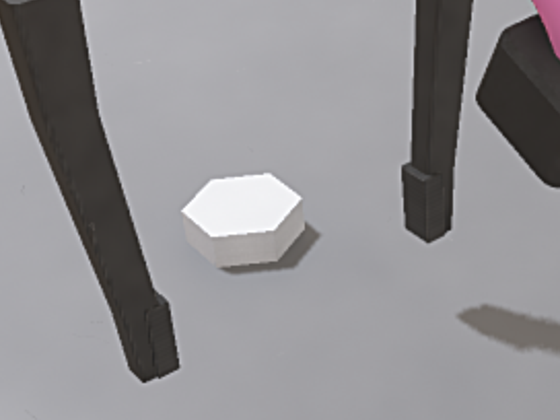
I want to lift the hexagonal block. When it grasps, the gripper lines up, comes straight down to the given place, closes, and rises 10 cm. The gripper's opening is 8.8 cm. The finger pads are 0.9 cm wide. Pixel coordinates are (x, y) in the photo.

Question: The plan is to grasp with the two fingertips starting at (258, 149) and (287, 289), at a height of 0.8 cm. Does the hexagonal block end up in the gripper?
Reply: Yes.
